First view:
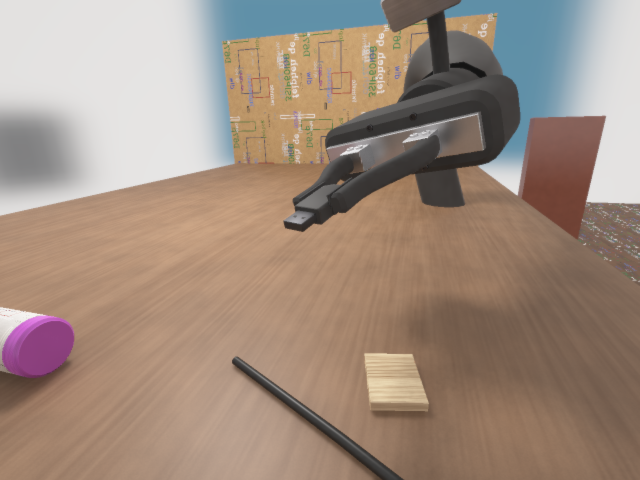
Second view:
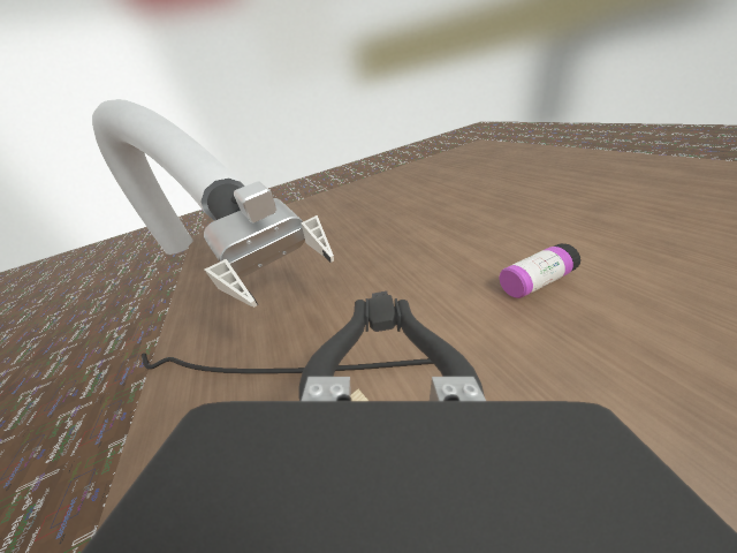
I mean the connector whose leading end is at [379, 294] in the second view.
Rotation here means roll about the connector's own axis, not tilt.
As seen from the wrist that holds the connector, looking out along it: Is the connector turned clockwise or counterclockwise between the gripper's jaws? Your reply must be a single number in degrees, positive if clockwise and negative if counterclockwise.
-11
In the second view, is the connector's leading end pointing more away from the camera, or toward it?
away
